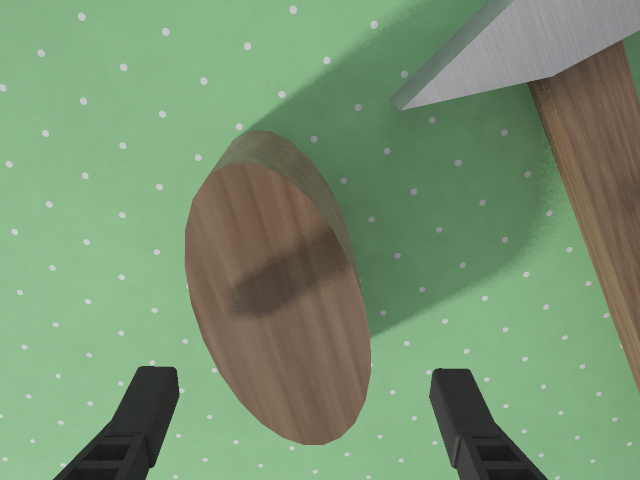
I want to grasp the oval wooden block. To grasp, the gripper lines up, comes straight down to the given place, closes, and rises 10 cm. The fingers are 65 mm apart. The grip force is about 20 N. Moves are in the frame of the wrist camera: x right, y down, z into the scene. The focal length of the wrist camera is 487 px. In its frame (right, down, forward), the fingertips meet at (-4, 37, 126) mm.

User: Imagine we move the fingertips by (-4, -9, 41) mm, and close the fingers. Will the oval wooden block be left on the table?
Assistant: No.

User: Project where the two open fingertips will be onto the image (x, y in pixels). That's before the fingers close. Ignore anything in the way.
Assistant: (202, 321) and (393, 323)
